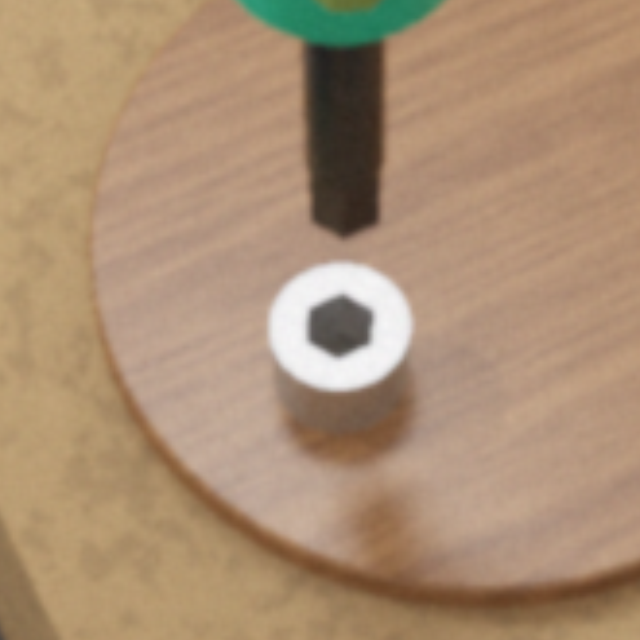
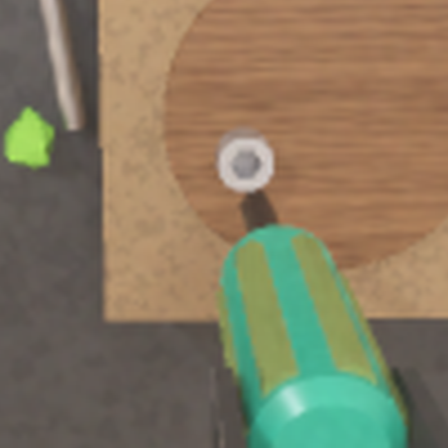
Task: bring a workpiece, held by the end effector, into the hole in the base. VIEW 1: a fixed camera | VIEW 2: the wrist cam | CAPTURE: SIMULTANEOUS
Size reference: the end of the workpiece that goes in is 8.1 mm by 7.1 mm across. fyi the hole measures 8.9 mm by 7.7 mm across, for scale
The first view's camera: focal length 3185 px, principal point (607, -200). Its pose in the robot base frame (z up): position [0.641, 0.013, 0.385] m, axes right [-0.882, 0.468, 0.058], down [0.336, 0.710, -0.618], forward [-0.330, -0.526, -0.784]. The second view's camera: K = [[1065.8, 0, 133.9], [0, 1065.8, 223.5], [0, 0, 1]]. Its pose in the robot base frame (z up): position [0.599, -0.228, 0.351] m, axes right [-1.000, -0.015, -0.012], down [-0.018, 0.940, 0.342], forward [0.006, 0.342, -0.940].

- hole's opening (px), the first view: (340, 325)
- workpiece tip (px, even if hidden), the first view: (345, 208)
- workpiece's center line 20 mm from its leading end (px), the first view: (344, 102)
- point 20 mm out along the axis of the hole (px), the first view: (338, 232)
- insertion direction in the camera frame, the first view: [-0.06, 0.62, 0.78]
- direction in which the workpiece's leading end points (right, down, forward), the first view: [-0.06, 0.62, 0.78]
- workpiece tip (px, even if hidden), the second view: (255, 204)
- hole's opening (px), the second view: (246, 164)
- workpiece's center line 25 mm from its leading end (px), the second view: (266, 239)
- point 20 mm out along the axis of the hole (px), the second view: (253, 187)
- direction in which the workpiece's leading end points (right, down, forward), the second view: [0.01, -0.34, 0.94]
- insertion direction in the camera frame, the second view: [0.01, -0.34, 0.94]
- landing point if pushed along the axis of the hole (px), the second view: (246, 171)
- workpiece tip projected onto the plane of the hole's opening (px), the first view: (347, 338)
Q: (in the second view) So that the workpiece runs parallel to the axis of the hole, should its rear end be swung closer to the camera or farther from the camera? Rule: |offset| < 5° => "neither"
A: neither
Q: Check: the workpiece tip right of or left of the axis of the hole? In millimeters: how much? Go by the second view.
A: 0.5 mm left
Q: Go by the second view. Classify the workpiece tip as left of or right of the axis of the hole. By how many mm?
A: 0.5 mm left
